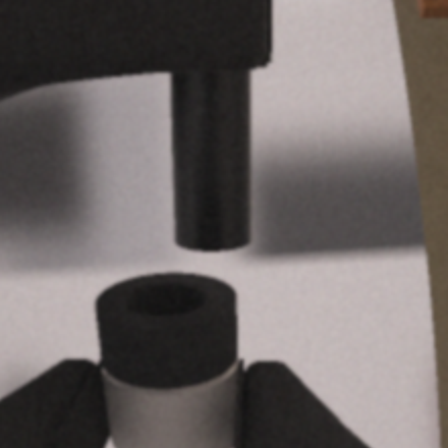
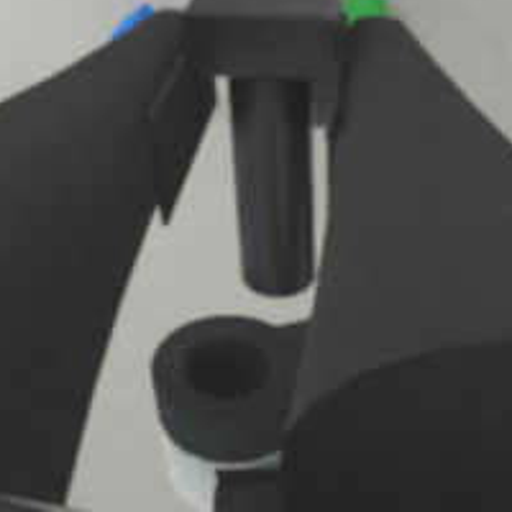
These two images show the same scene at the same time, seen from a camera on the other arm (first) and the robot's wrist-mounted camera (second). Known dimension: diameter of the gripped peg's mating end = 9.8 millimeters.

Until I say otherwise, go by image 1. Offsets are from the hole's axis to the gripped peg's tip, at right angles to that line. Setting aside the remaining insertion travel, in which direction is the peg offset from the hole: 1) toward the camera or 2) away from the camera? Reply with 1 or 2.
1

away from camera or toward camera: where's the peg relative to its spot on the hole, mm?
toward camera, 7.2 mm

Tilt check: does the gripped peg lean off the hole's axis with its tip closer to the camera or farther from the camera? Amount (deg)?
Closer, 1.2°

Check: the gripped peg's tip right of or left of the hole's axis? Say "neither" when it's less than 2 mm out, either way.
Right
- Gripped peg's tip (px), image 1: [213, 240]
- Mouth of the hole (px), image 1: [165, 297]
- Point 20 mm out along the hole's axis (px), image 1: [158, 159]
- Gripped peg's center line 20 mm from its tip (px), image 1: [210, 81]
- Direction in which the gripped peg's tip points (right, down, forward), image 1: [0.00, 0.95, 0.30]
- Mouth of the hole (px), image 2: [227, 365]
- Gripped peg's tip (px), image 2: [278, 274]
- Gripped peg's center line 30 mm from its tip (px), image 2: [269, 74]
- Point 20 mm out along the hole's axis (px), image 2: [218, 254]
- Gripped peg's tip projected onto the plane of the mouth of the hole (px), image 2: [280, 330]
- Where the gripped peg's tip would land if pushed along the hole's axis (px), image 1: [215, 317]
